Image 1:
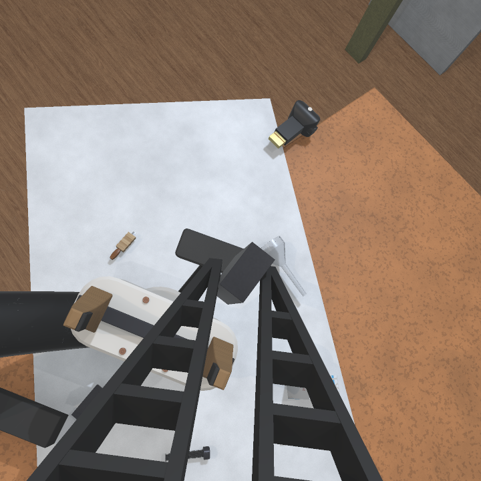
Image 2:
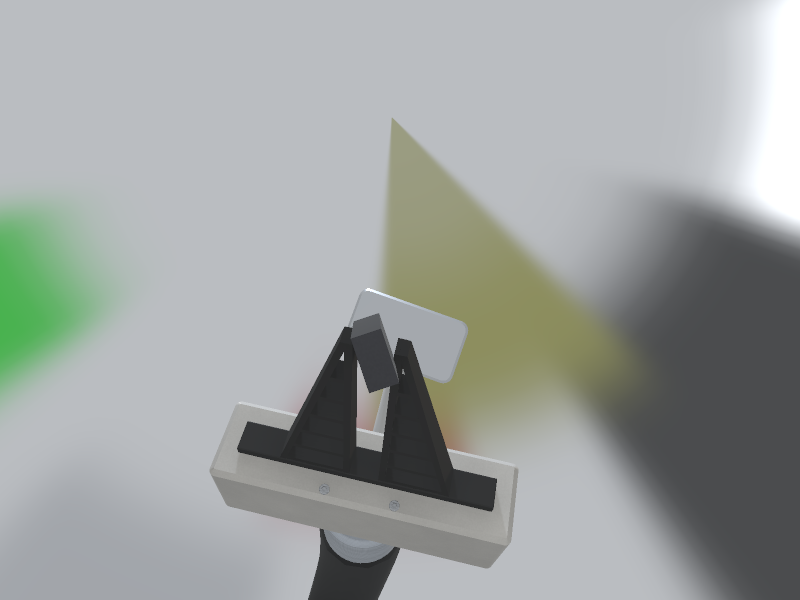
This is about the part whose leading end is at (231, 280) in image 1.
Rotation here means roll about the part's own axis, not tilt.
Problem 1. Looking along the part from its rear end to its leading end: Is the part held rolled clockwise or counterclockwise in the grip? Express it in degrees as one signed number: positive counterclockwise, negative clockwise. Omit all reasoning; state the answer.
-29.7
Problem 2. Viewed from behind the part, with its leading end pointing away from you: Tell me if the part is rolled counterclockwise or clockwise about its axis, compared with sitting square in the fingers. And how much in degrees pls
Clockwise, 29.7°
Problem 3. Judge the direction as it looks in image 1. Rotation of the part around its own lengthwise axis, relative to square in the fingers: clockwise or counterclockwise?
Clockwise
